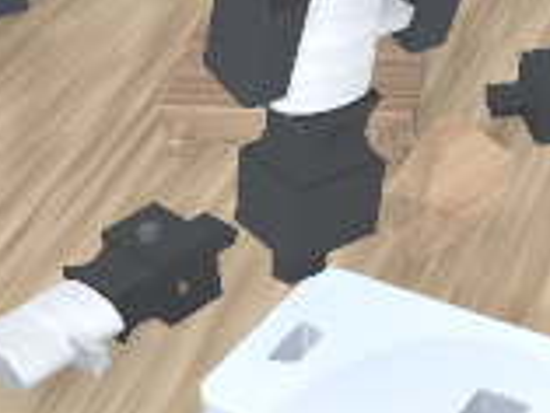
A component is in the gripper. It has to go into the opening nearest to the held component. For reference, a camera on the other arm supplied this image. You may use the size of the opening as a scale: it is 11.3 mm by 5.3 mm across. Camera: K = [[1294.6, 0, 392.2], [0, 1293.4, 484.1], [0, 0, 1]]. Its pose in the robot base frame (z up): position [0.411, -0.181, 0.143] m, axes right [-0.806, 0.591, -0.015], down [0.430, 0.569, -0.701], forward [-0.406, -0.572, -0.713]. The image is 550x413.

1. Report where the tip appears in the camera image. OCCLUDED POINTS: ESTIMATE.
x=300, y=272
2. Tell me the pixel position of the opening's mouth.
x=297, y=343
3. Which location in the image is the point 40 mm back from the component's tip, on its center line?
x=325, y=49
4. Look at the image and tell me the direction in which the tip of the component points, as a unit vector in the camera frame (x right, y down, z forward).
[-0.14, 0.67, 0.73]
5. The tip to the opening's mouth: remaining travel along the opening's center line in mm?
11.8 mm
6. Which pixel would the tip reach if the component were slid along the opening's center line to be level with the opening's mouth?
x=305, y=328
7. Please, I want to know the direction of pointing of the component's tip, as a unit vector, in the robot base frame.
[0.10, -0.12, -0.99]
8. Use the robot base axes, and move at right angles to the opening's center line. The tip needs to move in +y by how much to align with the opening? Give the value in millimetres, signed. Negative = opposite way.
2.6
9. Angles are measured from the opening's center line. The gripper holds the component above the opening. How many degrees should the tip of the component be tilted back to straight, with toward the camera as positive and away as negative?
+2.9°
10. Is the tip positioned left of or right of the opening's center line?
Right
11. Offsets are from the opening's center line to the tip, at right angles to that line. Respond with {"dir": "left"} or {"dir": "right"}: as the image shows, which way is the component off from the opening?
{"dir": "right"}
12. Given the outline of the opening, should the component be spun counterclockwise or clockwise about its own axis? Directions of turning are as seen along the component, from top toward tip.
Counterclockwise
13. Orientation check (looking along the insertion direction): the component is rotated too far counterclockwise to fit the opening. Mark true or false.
False
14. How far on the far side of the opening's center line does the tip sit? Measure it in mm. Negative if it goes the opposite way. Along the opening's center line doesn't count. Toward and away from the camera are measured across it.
4.0
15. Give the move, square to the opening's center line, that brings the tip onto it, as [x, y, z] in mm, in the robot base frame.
[3.4, 2.6, 0.0]
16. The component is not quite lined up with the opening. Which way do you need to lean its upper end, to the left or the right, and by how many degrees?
To the left, 8.5°
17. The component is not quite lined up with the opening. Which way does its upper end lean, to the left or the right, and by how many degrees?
To the right, 8.5°
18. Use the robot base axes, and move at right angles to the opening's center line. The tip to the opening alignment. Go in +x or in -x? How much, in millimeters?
+x, 3.4 mm
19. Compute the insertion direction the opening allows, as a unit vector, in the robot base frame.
[0.00, 0.00, -1.00]
